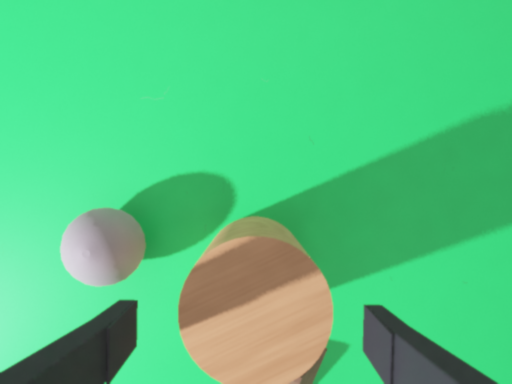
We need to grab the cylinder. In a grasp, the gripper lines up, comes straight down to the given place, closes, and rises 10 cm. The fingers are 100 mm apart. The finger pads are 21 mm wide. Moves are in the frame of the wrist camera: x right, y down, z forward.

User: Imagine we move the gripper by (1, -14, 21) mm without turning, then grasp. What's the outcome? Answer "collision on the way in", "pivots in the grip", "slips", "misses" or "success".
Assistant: success
